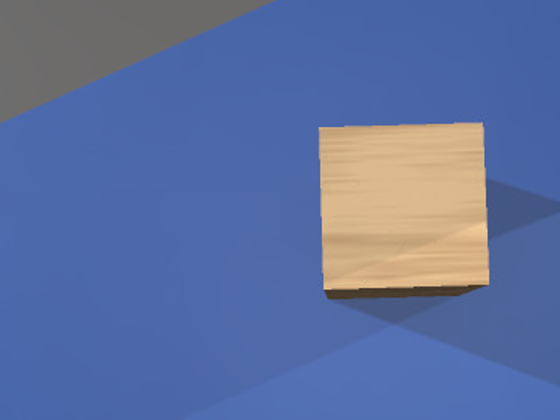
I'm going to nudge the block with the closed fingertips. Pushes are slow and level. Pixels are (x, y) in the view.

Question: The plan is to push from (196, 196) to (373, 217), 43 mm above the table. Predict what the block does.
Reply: It slides along with almost no turn.
